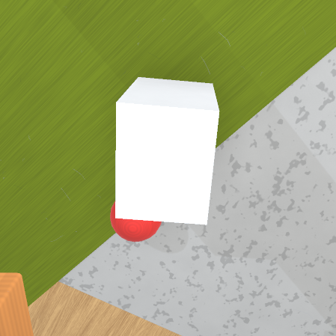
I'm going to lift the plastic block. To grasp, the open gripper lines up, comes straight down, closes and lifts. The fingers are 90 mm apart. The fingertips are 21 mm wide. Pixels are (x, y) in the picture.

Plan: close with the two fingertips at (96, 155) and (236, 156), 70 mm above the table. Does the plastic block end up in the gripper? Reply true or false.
true
